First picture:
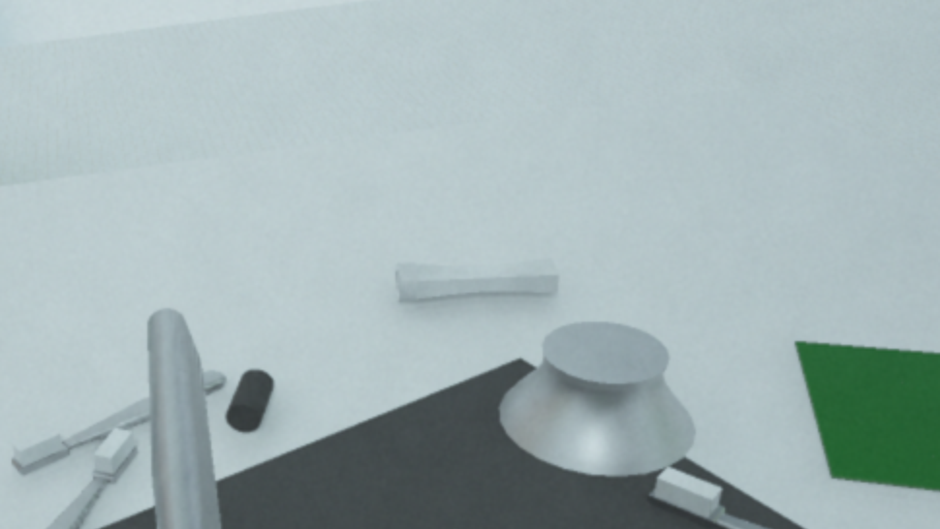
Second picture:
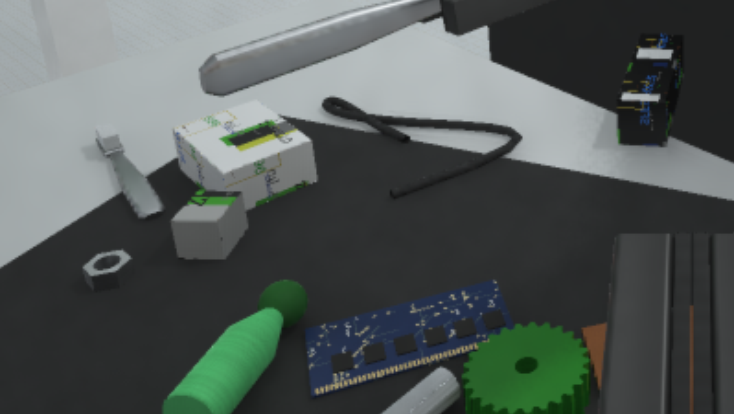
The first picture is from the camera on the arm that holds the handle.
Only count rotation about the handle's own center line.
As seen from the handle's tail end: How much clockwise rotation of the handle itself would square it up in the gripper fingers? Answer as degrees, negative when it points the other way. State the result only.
+19
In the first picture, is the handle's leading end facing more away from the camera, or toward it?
Away
